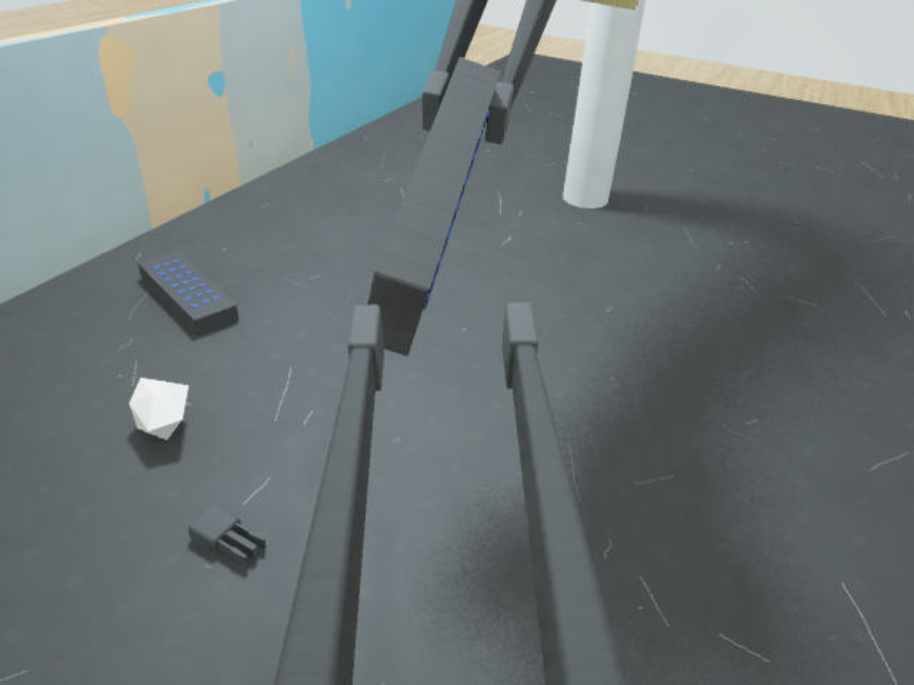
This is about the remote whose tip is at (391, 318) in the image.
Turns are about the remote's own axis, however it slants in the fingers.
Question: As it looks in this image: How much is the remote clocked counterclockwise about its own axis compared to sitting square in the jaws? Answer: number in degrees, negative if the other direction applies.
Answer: -10.0
